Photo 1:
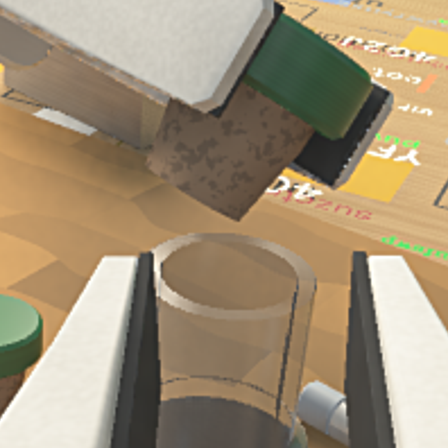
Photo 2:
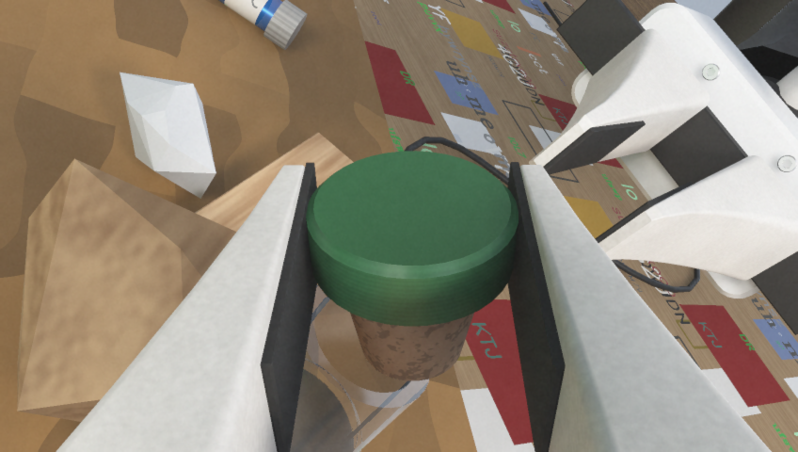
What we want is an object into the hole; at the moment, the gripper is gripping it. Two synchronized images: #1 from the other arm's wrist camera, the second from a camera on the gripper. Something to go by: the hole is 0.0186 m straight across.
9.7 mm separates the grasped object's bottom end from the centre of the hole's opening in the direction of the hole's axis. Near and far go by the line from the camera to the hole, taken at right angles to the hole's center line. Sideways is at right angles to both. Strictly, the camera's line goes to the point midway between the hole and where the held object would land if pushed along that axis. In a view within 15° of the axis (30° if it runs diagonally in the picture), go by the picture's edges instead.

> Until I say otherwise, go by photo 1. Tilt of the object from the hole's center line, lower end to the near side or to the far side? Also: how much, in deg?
20.8° to the near side
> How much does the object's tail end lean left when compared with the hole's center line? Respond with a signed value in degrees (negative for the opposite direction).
-25.5
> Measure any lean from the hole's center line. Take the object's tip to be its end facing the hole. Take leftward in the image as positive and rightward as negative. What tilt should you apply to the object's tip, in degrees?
-25.5°
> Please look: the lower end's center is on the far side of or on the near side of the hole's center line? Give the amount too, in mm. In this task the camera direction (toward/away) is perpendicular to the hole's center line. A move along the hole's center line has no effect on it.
3.1 mm to the far side
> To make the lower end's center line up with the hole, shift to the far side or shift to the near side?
near side
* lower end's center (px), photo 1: [192, 192]
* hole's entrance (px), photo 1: [229, 273]
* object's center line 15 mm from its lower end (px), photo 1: [252, 91]
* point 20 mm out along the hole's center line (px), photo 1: [245, 132]
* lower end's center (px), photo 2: [412, 341]
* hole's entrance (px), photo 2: [368, 338]
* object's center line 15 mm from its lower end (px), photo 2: [412, 260]
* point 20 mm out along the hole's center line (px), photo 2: [439, 261]
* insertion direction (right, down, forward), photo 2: [-0.52, 0.63, 0.57]
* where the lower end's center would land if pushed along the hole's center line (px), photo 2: [377, 376]
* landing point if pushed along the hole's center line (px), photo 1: [187, 258]
